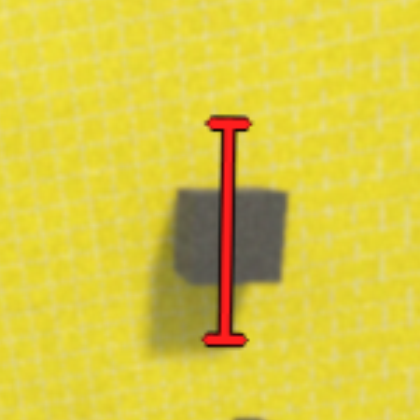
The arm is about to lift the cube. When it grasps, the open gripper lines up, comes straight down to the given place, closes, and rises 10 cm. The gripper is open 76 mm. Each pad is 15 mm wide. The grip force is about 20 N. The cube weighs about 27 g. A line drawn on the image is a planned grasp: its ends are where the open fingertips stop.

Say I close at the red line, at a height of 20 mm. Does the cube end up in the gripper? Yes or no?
Yes
